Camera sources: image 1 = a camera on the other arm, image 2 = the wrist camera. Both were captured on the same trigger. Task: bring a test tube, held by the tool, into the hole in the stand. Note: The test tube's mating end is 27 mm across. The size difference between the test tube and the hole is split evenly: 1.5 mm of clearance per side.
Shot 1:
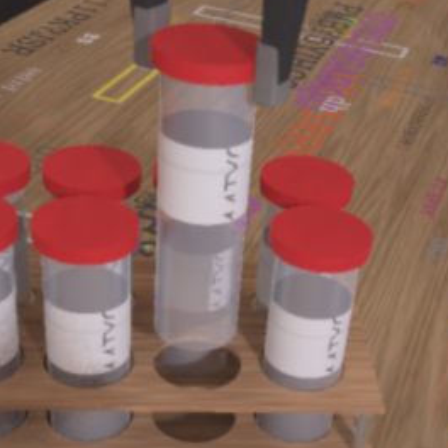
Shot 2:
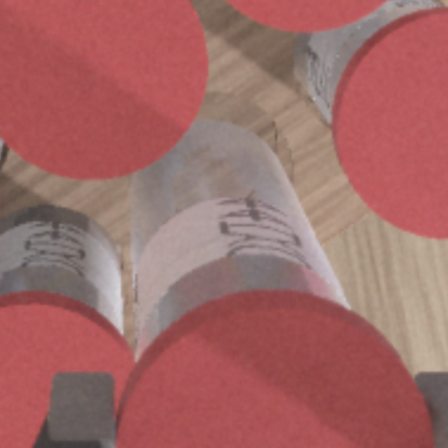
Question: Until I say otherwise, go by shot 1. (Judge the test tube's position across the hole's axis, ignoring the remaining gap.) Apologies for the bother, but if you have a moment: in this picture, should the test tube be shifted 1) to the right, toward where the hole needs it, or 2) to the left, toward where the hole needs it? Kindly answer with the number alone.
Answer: 1
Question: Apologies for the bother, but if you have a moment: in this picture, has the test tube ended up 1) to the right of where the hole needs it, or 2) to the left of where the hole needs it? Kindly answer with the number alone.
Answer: 2
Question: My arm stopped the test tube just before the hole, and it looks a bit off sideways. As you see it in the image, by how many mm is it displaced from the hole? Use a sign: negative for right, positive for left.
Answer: +1.3 mm
